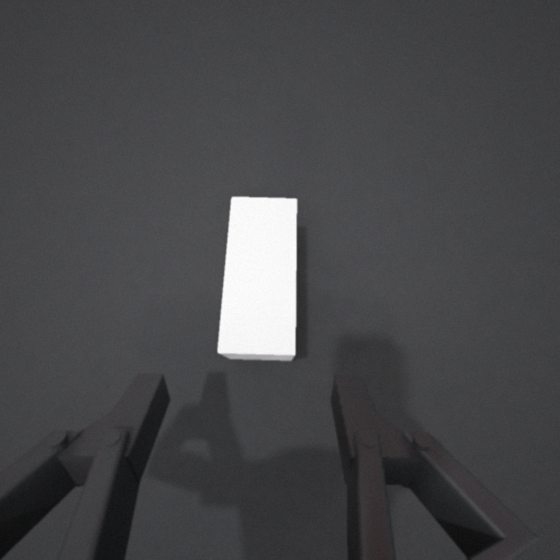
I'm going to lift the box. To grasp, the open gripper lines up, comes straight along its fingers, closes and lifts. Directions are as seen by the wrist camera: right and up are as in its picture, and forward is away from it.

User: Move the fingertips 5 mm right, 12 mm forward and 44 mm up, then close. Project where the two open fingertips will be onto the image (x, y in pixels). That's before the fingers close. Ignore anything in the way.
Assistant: [190, 270] and [339, 271]

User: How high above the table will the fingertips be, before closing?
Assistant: 56 mm

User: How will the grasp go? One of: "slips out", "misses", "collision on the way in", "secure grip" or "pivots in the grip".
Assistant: misses

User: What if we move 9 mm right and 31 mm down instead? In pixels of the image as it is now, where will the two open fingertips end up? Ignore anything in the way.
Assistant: [192, 472] and [357, 473]
